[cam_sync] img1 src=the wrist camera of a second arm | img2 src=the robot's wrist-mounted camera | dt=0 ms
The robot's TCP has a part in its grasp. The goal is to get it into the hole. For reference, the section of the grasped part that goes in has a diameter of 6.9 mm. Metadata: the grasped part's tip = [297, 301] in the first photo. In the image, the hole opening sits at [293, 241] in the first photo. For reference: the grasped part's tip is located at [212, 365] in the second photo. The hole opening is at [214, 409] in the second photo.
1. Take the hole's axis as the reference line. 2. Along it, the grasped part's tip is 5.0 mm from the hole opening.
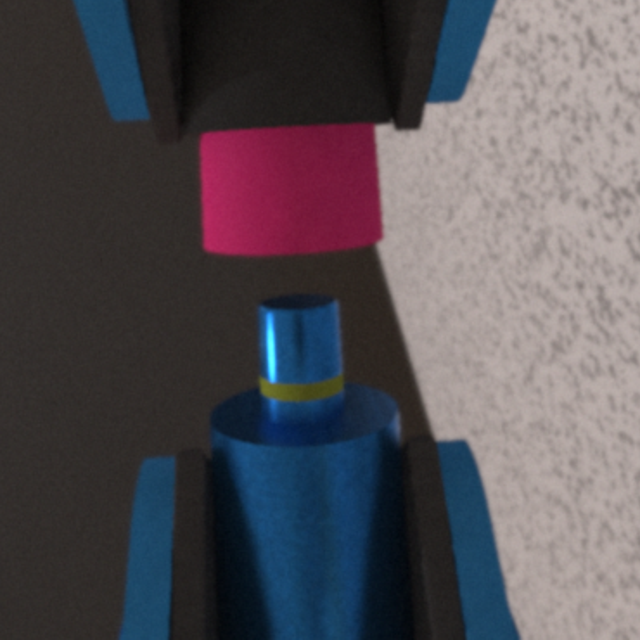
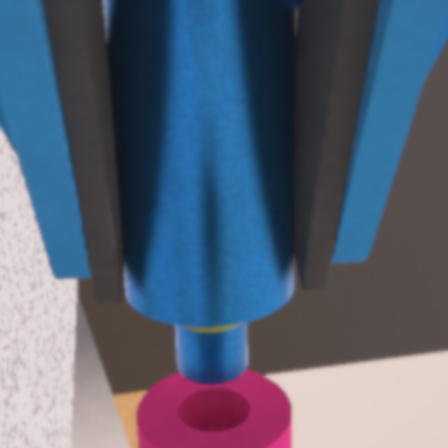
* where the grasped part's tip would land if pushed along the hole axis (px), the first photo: [293, 241]
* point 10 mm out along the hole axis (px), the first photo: [300, 363]
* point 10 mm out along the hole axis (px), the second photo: [211, 320]

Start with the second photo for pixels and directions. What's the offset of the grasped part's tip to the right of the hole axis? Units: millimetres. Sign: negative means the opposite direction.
0.0

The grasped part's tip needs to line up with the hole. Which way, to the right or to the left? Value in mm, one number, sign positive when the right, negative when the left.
0.0
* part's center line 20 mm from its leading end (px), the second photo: [205, 170]
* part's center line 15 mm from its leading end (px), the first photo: [308, 492]
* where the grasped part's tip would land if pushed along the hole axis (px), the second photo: [214, 409]

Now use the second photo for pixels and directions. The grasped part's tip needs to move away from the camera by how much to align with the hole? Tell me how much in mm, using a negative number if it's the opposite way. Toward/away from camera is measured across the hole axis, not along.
0.0
